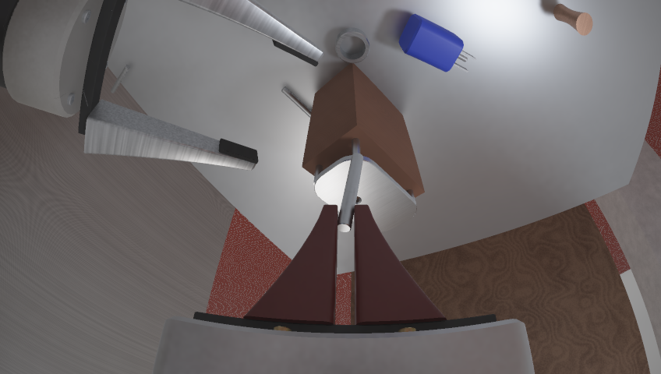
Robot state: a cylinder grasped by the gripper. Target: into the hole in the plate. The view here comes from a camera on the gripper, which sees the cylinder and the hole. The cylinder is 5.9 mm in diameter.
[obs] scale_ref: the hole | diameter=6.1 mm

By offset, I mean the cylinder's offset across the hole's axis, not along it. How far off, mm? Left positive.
-1.9 mm
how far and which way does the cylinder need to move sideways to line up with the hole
1.9 mm left
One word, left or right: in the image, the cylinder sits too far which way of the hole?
right
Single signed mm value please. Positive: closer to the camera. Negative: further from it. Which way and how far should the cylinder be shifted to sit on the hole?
-41.3
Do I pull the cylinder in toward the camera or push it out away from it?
Push it out away from the camera, 41.3 mm.
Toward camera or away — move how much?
41.3 mm away from the camera.
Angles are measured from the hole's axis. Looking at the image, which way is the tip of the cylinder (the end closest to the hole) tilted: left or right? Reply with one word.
right
